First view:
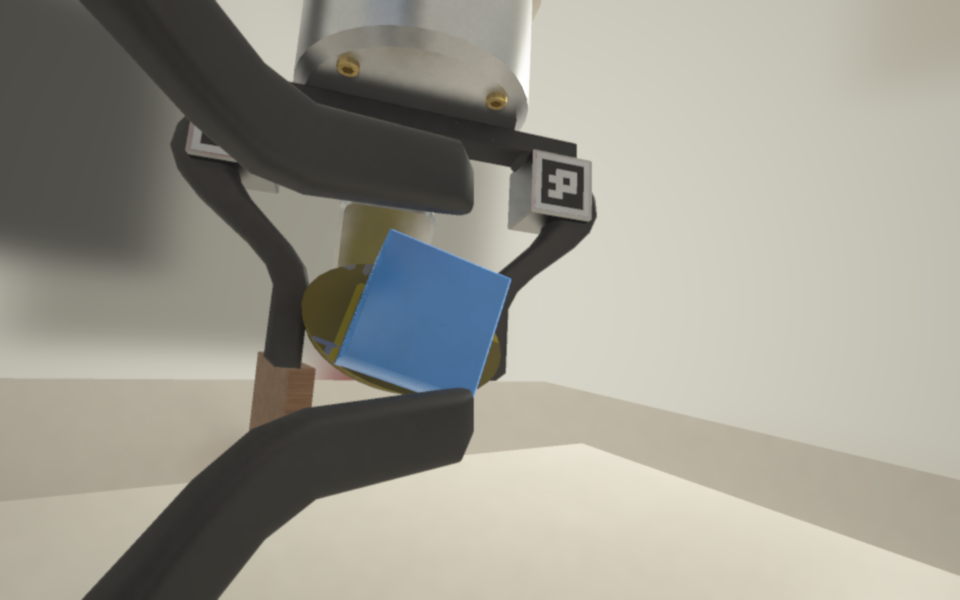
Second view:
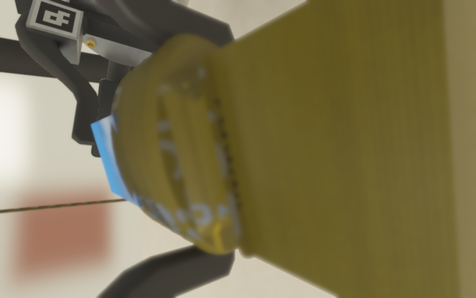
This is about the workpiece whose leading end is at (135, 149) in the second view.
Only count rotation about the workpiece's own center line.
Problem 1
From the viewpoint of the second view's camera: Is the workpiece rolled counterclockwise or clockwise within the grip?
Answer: counterclockwise
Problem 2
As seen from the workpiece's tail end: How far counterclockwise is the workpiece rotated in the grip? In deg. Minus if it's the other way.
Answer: +15
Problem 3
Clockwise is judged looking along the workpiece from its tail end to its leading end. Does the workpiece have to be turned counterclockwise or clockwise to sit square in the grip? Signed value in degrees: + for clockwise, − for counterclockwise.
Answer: +15
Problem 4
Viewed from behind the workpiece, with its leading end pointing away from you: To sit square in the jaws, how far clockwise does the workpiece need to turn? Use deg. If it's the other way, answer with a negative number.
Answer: +15
